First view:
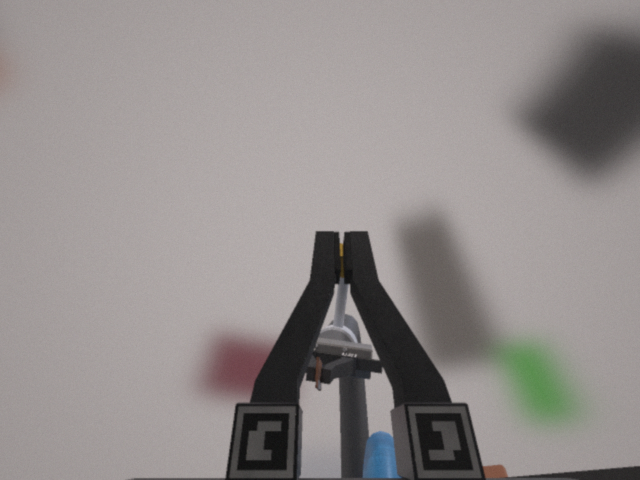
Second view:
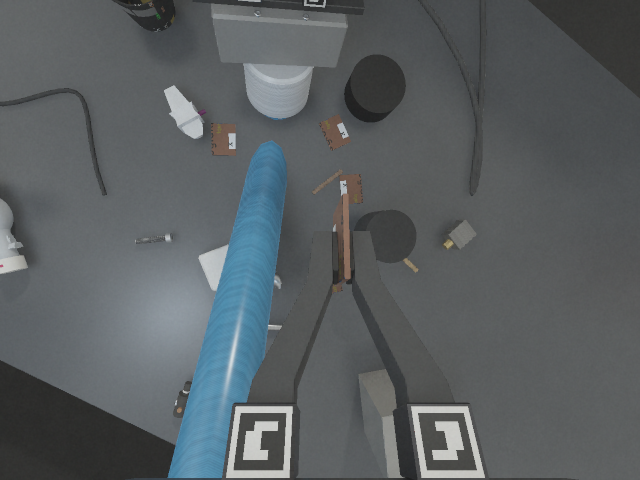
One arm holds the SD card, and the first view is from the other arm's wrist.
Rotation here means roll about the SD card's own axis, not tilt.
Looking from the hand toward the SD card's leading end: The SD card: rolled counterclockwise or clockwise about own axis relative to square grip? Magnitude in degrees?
6° clockwise
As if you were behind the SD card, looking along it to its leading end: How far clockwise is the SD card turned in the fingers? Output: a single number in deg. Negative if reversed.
+6
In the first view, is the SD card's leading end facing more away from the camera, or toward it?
Toward
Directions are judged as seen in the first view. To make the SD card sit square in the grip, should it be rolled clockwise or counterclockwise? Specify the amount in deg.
6° clockwise
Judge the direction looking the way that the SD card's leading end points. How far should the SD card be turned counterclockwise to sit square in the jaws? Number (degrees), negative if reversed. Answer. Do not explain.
+6
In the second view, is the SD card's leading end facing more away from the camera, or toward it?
Away
